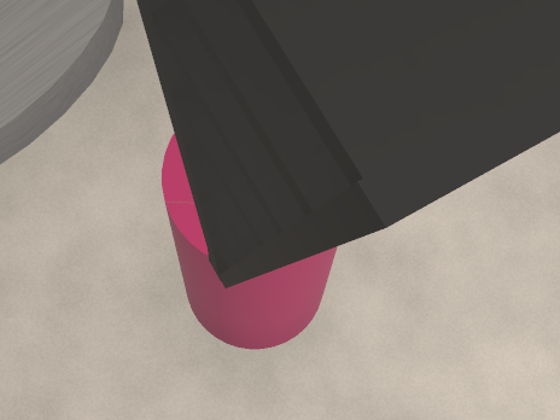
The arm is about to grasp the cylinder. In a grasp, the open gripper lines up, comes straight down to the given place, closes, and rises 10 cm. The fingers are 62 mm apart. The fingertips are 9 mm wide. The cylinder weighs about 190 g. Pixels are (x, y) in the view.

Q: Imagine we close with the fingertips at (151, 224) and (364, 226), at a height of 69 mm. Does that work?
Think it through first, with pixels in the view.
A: Way in: clear.
The fingers overlap it by 41 mm from their tips.
Width at the pads: 48 mm
Once gripped, the pads press on it head-on.
Weight: about 190 g
Center of mass: (256, 237), 1 mm horizontally from the middle of where it's gripped
The pads can hold that.
Answer: Yes
